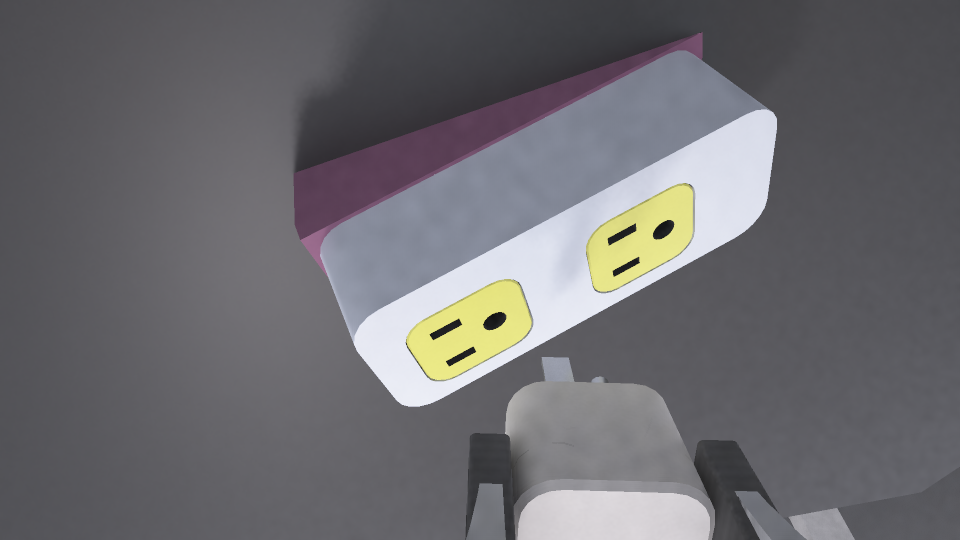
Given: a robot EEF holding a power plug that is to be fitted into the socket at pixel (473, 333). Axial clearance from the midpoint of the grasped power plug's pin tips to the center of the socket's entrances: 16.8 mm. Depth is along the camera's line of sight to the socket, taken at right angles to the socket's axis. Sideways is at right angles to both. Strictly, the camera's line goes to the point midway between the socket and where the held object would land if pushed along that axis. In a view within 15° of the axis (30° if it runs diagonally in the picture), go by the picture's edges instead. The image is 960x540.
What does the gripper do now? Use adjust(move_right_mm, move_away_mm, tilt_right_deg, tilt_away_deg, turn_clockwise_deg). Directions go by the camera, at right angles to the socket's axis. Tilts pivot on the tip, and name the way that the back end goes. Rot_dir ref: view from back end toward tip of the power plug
adjust(-14.4, -15.5, 12, 33, -23)
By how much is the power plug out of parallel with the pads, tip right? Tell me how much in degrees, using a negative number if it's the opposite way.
0.0
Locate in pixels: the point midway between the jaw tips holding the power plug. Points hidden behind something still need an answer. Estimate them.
(598, 482)
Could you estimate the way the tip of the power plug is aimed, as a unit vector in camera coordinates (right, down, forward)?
[0.01, -0.36, 0.93]
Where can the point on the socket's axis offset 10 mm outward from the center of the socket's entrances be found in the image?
(490, 364)
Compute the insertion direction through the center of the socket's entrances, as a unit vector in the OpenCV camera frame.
[-0.40, -0.66, 0.63]
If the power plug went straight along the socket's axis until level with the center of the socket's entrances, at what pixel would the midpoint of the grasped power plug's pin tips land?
(541, 332)
